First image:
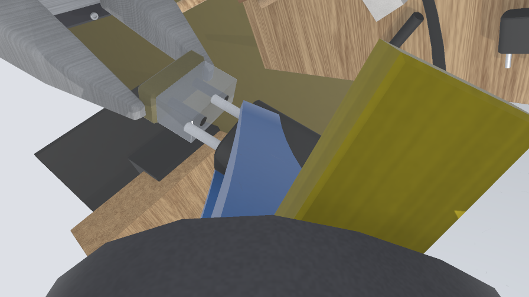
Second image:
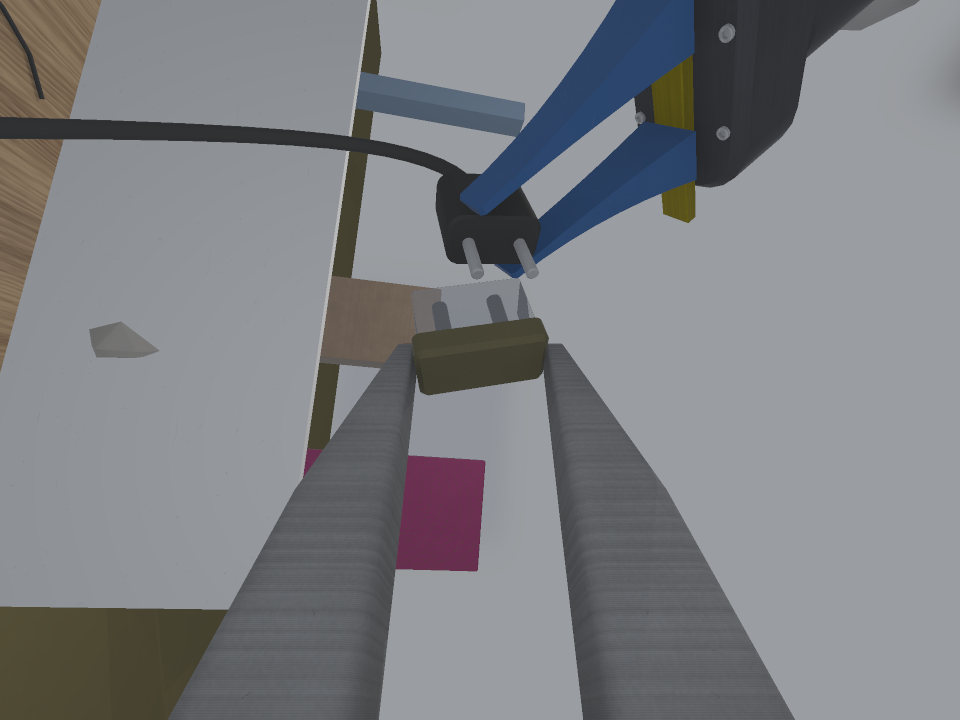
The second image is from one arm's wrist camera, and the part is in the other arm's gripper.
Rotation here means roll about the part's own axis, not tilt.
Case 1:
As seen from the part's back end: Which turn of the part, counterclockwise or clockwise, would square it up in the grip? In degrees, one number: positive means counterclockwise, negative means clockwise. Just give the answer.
-32
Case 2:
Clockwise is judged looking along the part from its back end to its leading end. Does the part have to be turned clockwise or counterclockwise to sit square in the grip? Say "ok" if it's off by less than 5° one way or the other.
clockwise
